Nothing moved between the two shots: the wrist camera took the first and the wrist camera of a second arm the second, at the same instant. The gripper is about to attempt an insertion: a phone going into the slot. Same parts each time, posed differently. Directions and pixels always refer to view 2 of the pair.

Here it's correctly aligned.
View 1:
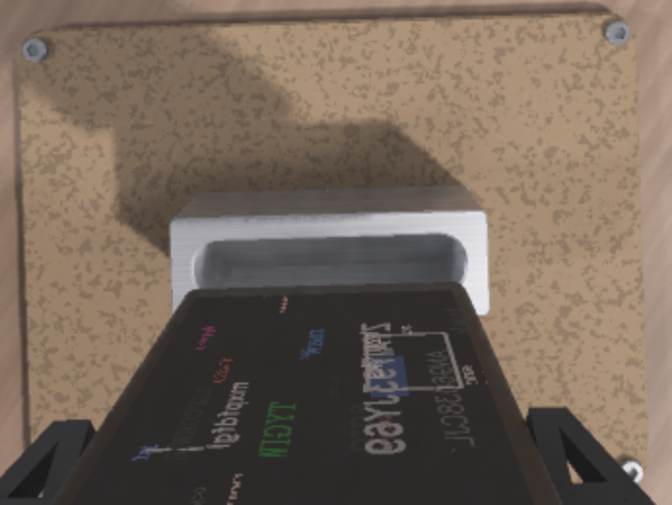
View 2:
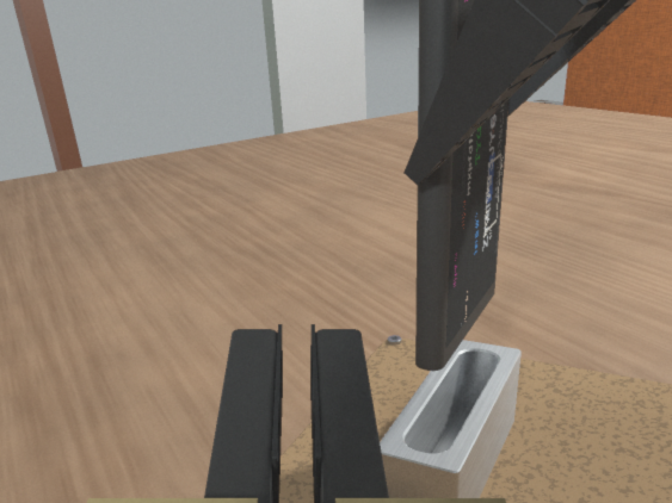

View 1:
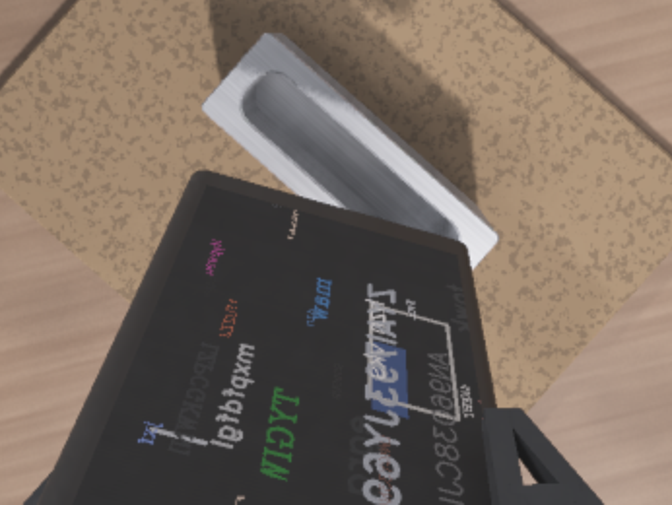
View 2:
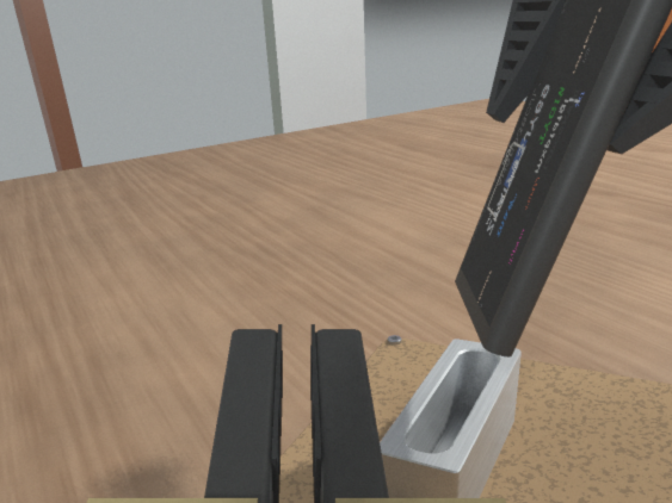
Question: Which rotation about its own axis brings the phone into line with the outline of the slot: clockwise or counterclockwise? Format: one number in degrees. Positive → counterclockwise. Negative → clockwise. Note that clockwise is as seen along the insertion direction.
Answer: -24
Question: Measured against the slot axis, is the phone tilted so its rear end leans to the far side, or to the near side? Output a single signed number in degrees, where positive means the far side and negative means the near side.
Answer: 7
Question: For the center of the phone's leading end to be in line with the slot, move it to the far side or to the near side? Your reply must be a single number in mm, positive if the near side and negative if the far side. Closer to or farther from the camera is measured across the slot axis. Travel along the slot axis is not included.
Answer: -1.5
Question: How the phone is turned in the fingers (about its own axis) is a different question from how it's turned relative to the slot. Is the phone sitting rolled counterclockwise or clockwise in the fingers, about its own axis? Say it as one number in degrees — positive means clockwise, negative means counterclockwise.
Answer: 18
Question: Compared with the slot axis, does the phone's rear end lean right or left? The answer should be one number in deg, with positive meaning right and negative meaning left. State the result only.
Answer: 18
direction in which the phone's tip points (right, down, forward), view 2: [-0.25, 0.86, 0.44]
